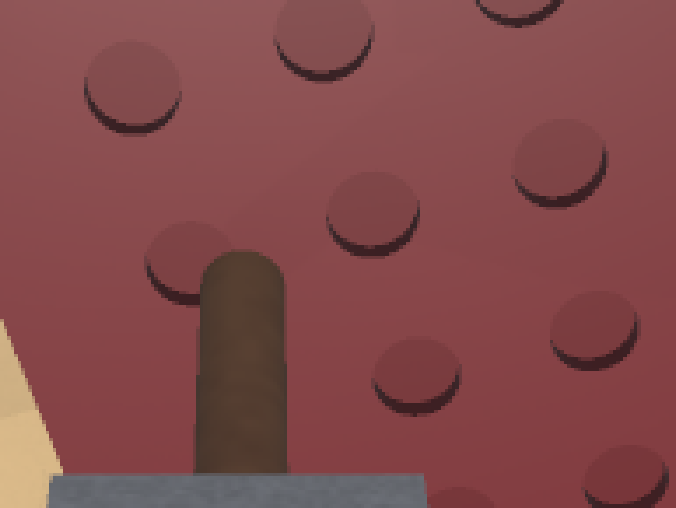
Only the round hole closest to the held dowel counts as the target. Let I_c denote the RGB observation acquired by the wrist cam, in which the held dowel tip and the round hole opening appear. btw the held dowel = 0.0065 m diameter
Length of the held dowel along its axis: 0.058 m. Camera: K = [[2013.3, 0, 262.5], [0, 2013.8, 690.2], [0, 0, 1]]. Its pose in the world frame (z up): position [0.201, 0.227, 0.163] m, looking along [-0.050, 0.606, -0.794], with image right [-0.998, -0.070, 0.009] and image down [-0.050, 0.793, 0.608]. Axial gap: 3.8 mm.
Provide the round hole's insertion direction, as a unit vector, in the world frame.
[0.00, 0.00, -1.00]
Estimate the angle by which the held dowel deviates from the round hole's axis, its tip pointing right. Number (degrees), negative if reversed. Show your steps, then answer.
Tip at [242, 286]
20 mm back along its center line: [241, 447]
If it were straight, that would be at [242, 416]
The difference has a component of 0.8 px left
At about 14.44 px/mm, that's 0.8 / 14.44 = 0.1 mm
Its back end leans asin(0.1 / 20) = 0° that way
Answer: 0
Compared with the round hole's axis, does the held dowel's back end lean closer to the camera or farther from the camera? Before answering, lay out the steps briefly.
Tip at [242, 286]
20 mm back along its center line: [241, 447]
If it were straight, that would be at [242, 416]
The difference has a component of 31.4 px farther from the camera
At about 12.6 px/mm, that's 31.4 / 12.6 = 2.5 mm
Its back end leans asin(2.5 / 20) = 7° that way, so its tip points closer to the camera
Answer: Farther
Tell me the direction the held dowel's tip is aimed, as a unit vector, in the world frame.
[0.00, -0.12, -0.99]
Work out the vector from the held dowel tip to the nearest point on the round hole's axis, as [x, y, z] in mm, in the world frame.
[4.0, 0.2, 0.0]
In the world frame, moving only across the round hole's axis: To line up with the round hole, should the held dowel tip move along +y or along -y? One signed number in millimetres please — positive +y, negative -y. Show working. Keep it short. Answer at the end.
Move right ≈ -4.0 mm, along [-1.00, -0.04, 0.00]
Move farther from the camera ≈ 0.1 mm, along [-0.04, 1.00, 0.00]
y: -4.0 × -0.04 + 0.1 × 1.0 = 0.3 mm
Answer: +0.3
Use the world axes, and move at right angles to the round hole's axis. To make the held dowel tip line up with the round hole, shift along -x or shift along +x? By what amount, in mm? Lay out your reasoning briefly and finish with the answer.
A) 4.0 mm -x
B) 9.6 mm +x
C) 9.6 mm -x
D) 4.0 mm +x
Move right ≈ -4.0 mm, along [-1.00, -0.04, 0.00]
Move farther from the camera ≈ 0.1 mm, along [-0.04, 1.00, 0.00]
x: -4.0 × -1.0 + 0.1 × -0.04 = 4.0 mm
Answer: D
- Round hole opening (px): [191, 264]
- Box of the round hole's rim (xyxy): [145, 221, 237, 306]
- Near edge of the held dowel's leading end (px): [243, 250]
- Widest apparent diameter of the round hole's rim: 92 px
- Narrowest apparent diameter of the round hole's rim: 84 px
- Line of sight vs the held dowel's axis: 33°
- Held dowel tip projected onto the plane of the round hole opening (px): [242, 264]
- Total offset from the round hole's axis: 4.0 mm
